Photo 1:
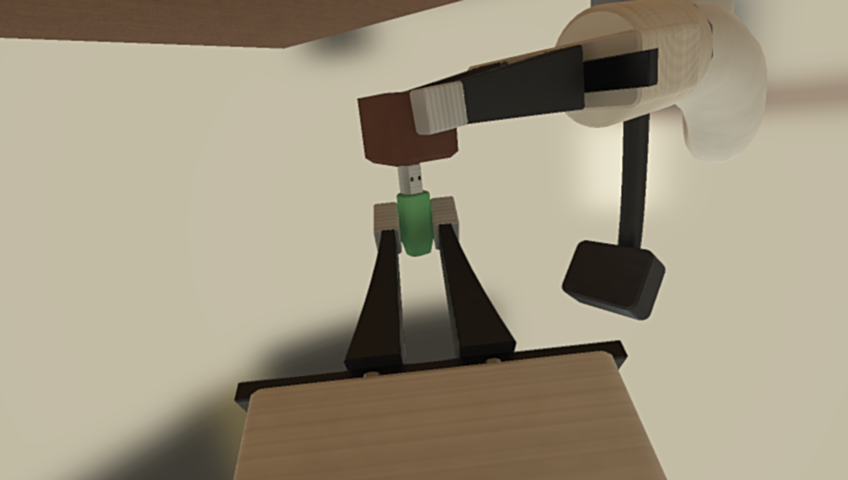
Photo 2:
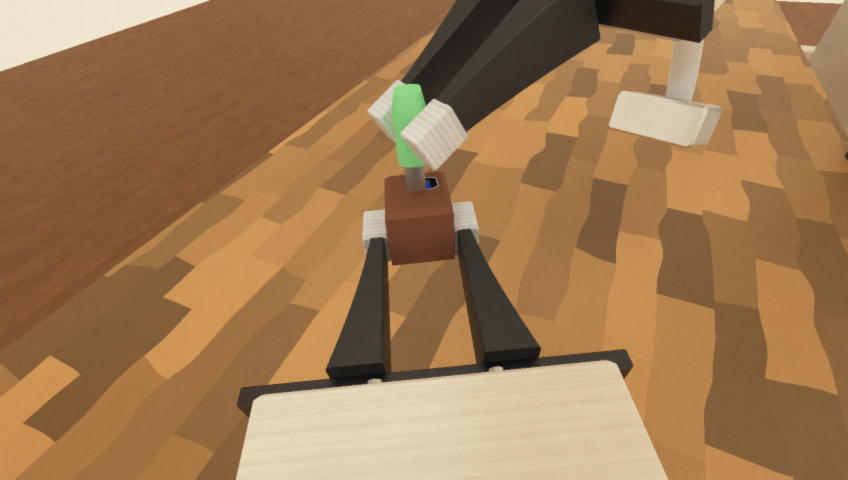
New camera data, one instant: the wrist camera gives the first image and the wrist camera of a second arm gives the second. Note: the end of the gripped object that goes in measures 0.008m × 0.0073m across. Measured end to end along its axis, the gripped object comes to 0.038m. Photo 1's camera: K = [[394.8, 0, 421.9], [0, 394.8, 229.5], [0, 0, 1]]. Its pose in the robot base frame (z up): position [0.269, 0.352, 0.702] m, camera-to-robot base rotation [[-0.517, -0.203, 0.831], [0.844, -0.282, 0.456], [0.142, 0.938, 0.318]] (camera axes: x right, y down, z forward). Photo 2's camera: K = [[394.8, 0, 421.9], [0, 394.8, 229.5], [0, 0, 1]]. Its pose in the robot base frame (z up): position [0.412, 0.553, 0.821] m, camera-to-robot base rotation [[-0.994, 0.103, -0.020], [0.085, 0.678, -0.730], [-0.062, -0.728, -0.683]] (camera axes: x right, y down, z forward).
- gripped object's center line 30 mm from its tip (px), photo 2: (409, 113)
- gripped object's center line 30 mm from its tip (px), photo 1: (416, 234)
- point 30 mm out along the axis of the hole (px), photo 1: (415, 235)
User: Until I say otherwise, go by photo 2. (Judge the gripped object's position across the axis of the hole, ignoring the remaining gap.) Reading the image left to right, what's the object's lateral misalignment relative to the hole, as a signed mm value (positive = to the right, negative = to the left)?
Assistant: -4.6 mm
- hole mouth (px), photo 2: (427, 183)
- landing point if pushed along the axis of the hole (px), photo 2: (416, 188)
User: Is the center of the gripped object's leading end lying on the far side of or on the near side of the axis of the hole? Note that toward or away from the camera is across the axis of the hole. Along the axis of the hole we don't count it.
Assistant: near side
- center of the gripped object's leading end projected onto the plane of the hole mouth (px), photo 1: (409, 160)
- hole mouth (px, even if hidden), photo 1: (408, 162)
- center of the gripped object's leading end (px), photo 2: (415, 186)
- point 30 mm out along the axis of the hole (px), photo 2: (422, 111)
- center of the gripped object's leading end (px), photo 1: (409, 163)
